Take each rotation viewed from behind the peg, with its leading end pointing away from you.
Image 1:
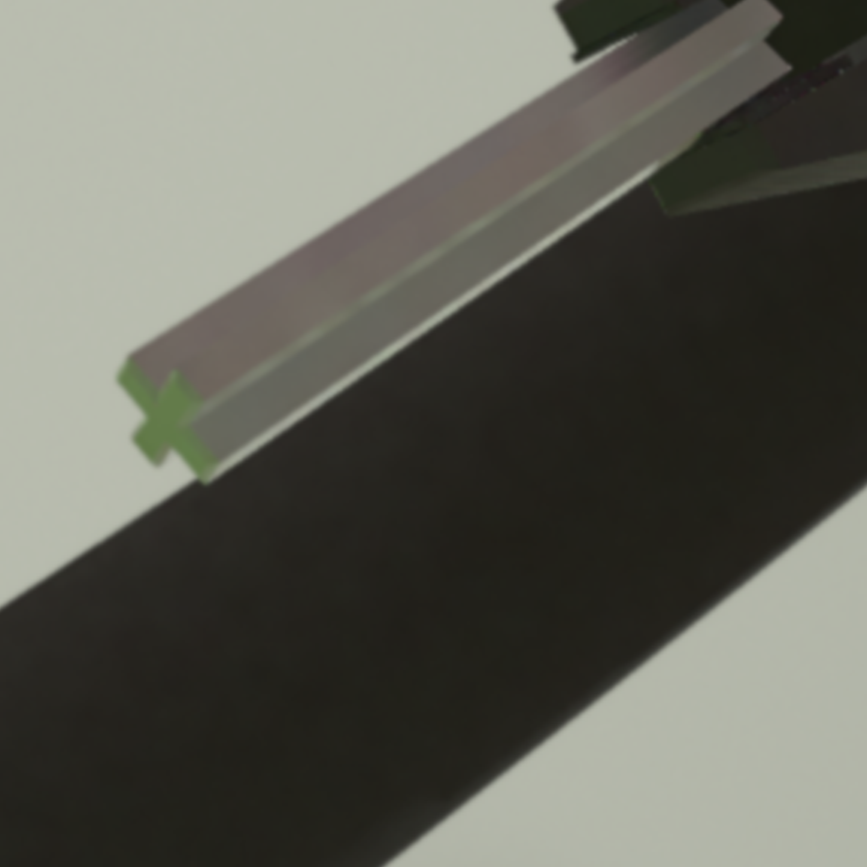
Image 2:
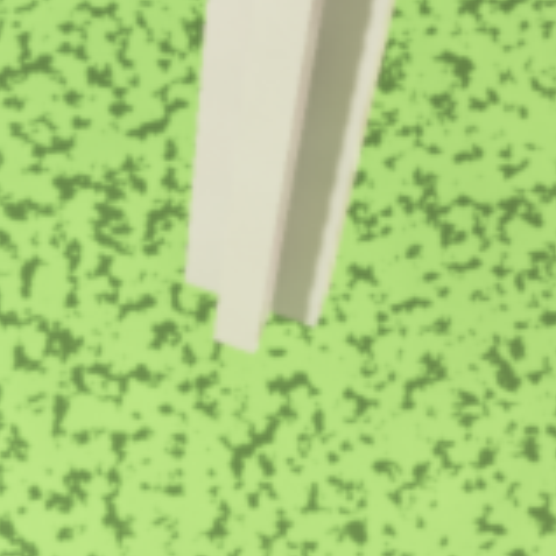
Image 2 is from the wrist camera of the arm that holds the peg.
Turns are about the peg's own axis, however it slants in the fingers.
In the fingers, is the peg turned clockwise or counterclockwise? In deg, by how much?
19° clockwise
